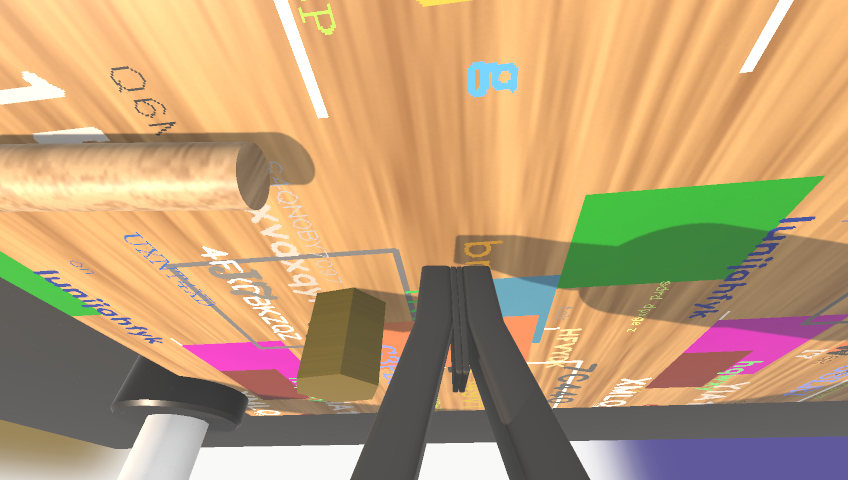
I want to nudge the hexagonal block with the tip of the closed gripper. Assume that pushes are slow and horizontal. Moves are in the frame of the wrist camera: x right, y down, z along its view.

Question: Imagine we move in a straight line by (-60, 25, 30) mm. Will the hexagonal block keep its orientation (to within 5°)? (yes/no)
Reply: no

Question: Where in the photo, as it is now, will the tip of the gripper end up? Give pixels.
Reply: (314, 328)

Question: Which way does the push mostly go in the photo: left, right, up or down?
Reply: left

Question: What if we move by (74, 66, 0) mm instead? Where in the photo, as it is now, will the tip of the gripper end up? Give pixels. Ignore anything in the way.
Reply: (658, 460)

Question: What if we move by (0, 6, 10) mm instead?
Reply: (452, 293)

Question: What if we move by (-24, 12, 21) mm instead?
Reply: (393, 302)

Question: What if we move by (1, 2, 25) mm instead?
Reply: (452, 278)

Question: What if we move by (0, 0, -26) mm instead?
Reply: (462, 290)

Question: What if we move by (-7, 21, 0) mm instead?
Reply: (435, 338)
